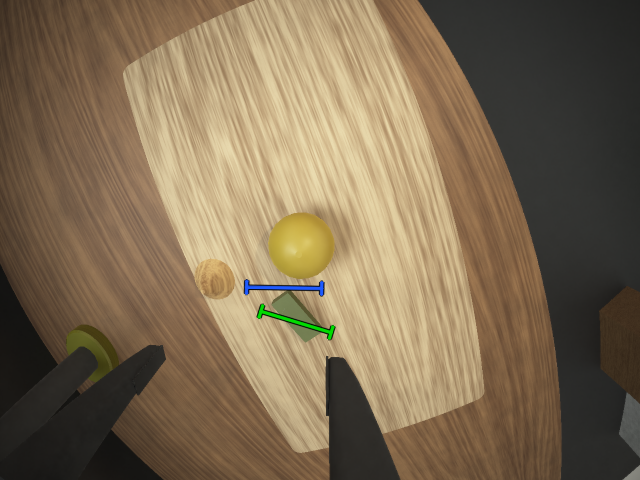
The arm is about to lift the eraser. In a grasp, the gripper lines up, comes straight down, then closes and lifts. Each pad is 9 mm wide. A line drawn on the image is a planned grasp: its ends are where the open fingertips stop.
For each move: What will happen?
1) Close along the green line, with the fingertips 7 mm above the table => It's held firmly, and lifts cleanly.
